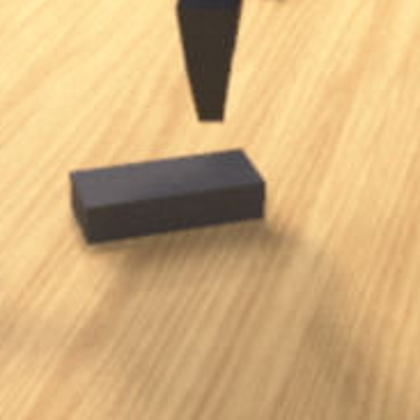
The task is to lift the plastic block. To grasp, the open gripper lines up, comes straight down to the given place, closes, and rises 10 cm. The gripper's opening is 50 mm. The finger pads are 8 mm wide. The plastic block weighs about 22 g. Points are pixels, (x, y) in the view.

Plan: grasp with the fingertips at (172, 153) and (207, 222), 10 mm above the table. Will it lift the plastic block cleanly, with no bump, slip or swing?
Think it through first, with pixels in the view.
Way in: clear.
The fingers overlap it by 5 mm from their tips.
Width at the pads: 25 mm
Once gripped, the pads press on it head-on.
Weight: about 22 g
Center of mass: (167, 194), 8 mm horizontally from the middle of where it's gripped
The pads can hold that.
Answer: Yes
